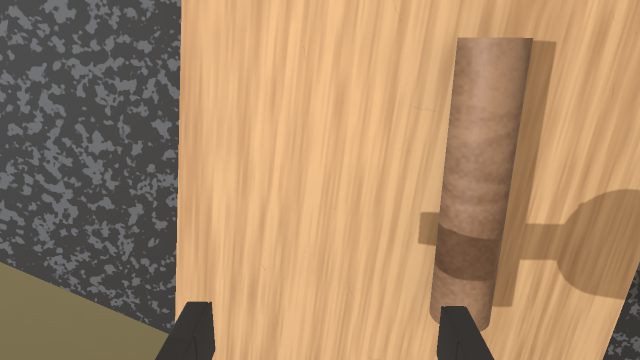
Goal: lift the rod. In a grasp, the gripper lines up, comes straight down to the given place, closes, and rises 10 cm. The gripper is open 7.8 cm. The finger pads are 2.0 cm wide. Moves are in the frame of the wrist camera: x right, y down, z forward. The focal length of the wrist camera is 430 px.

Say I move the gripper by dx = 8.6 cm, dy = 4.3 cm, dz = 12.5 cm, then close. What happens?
The fingers miss it, and close on air.

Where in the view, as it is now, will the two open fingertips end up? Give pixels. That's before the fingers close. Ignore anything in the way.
(396, 327) and (519, 329)
